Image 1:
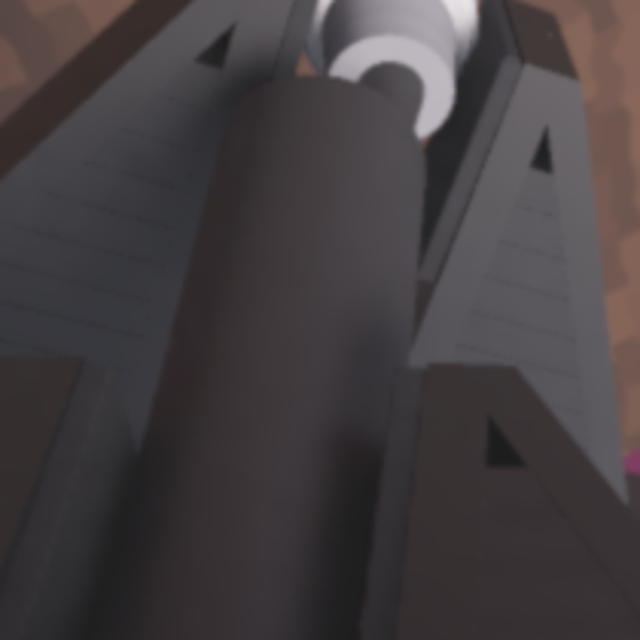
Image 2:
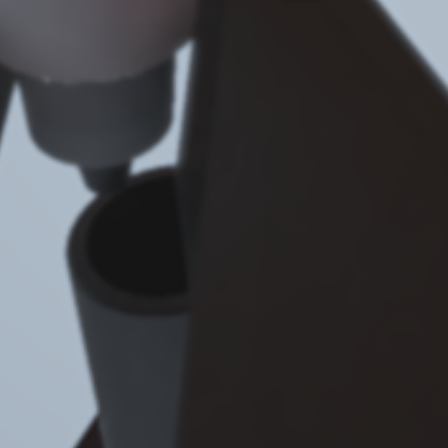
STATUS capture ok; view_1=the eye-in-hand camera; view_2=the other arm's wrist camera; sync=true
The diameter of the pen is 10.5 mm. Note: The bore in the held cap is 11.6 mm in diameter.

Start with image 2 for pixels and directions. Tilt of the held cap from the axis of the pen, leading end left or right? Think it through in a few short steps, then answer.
Leading end at (171,231)
10 mm back along its center line: (185,331)
If it were straight, that would be at (175,328)
The difference has a component of 9.6 px right
At about 13.99 px/mm, that's 9.6 / 13.99 = 0.7 mm
Its back end leans asin(0.7 / 10) = 4° that way, so its leading end points left
=> Left

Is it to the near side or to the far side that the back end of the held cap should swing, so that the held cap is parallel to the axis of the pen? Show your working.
Leading end at (171,231)
10 mm back along its center line: (185,331)
If it were straight, that would be at (175,328)
The difference has a component of 4.7 px to the near side
At about 11.15 px/mm, that's 4.7 / 11.15 = 0.4 mm
Its back end leans asin(0.4 / 10) = 2° that way, so its leading end points to the far side
=> Far side

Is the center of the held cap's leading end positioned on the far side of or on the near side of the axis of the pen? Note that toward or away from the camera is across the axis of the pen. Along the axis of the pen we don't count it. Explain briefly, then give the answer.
Image 2: leading end at (171,231), pen at (106,178)
Image 1: leading end at (324,159), pen at (391,133)
Let g be the gap along the axis, d the offset away from image 2's camera, and s the offset to the right in image 2
s ≈ 4.0 mm
In image 2 it looks 4.1 mm out along the axis: 0.72 g - 0.7 d + 0.02 s = 4.1
In image 1 it looks -4.8 mm across the axis (right is positive): 0.51 d - 0.86 s = -4.8
Solving: g = 3.0 mm, d = -2.7 mm
=> Near side
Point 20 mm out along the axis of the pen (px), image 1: (396,312)
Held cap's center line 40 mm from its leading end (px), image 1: (247,608)
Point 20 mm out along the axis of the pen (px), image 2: (122,367)
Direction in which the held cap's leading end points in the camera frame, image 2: [-0.02, -0.85, -0.52]
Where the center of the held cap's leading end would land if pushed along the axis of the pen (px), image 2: (169,199)
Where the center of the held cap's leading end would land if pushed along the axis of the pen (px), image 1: (324,135)
